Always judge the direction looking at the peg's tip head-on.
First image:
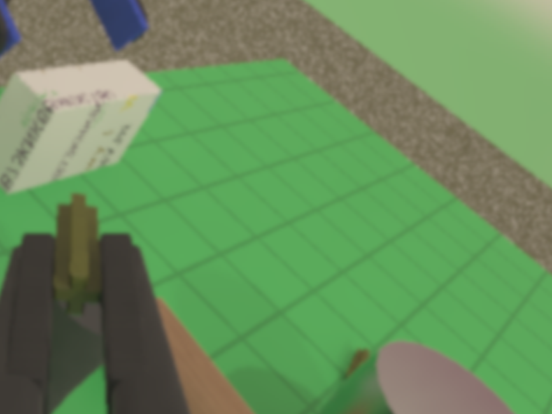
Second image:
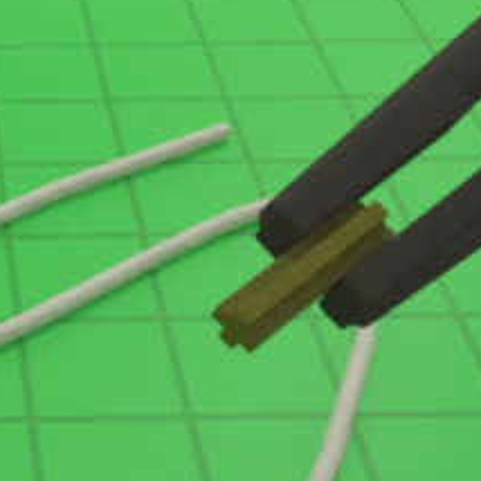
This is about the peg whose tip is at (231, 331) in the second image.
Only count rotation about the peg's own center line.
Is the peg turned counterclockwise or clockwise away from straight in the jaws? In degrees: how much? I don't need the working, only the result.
counterclockwise, 6°
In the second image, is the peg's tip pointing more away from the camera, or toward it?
toward
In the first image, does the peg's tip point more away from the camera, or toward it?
away
